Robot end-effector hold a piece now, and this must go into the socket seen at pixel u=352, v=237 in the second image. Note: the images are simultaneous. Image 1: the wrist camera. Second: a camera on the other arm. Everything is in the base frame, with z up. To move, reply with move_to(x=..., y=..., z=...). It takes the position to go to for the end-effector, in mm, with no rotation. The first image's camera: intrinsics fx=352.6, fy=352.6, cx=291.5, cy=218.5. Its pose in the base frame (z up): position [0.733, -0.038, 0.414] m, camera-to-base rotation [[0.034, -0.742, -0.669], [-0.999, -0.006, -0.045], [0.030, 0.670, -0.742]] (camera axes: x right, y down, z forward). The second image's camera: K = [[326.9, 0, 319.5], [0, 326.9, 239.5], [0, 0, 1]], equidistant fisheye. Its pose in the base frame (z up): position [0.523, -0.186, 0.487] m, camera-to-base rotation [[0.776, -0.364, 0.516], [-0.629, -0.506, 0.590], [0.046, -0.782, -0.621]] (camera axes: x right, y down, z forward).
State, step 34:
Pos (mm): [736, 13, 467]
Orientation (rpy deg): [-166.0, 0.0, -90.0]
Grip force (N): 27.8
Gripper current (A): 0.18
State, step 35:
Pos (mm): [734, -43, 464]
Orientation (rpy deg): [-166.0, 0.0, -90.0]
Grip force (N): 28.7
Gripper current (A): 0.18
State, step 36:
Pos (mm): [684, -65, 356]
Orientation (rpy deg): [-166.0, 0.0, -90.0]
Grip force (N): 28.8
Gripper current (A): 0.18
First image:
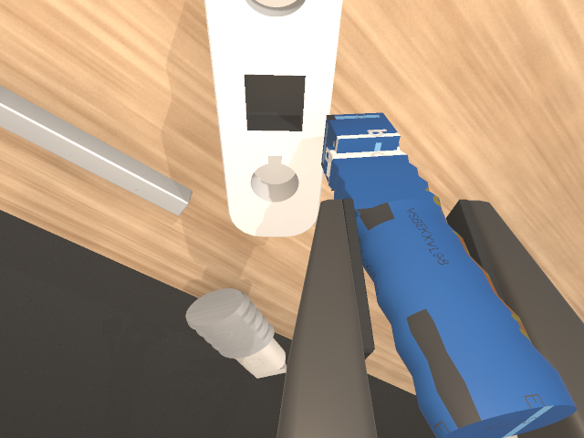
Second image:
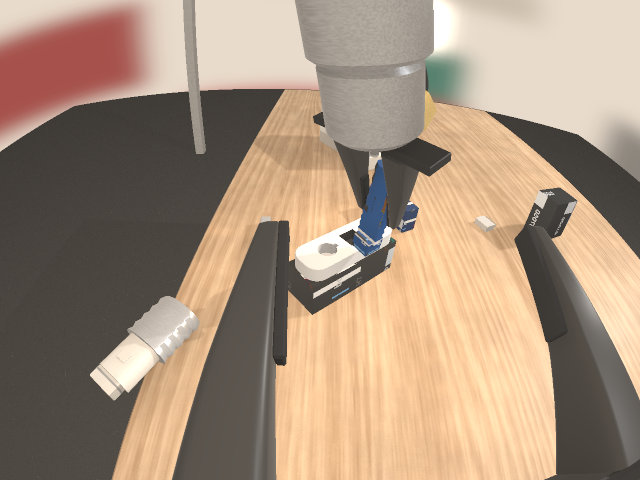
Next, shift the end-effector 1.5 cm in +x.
move_to(x=699, y=-65, z=356)
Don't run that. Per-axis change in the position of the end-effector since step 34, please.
[-52, -78, -111]
